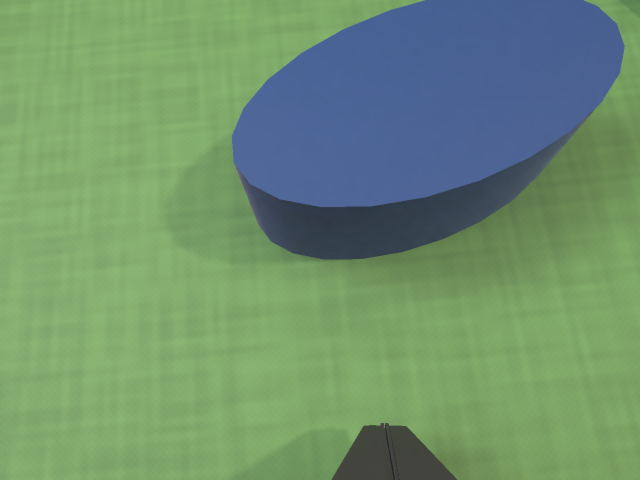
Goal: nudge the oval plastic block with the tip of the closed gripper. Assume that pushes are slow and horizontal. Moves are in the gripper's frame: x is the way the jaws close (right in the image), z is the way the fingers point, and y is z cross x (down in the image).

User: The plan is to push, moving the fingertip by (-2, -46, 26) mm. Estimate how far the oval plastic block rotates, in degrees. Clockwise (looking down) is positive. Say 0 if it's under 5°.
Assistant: 12

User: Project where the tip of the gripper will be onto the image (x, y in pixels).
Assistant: (367, 188)

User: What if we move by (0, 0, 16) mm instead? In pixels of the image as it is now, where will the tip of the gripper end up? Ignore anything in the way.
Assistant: (377, 396)
